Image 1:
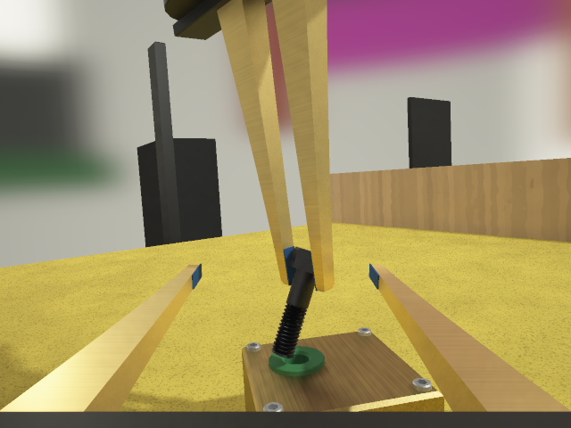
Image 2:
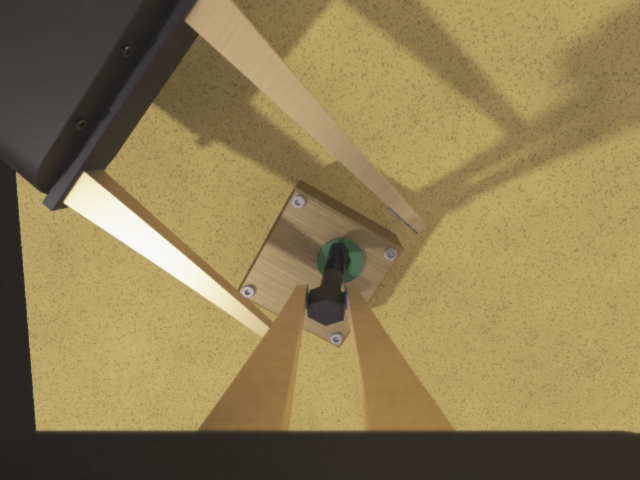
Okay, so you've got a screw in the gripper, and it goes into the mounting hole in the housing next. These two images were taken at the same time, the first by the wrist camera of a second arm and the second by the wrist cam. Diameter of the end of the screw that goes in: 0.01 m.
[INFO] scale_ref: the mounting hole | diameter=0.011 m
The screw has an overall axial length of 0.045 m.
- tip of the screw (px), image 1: x=282, y=353
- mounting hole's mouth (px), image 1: x=296, y=357
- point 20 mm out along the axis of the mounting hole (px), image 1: x=294, y=313
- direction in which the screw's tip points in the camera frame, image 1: [-0.30, 0.95, -0.05]
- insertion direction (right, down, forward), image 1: [0.06, 0.99, 0.09]
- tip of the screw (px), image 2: x=339, y=249
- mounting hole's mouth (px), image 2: x=340, y=262
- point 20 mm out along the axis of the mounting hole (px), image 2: x=340, y=275
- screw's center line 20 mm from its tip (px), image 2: x=333, y=274
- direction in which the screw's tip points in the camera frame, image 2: [0.16, -0.56, 0.81]
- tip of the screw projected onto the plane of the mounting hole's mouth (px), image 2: x=339, y=246
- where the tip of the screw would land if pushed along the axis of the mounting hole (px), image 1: x=282, y=364
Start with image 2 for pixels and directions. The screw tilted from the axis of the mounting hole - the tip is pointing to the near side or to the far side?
near side
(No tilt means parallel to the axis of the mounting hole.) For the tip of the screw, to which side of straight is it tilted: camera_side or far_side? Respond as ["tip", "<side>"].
["tip", "camera_side"]
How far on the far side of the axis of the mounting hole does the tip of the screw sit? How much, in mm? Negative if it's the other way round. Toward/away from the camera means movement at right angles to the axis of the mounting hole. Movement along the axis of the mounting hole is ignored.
-8.4
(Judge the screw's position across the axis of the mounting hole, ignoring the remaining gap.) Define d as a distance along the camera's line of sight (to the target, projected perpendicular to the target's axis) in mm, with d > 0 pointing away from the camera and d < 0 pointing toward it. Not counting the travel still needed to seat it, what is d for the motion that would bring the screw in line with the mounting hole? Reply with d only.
8.4
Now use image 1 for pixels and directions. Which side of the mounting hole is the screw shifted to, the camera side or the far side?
The camera side, 5.9 mm.
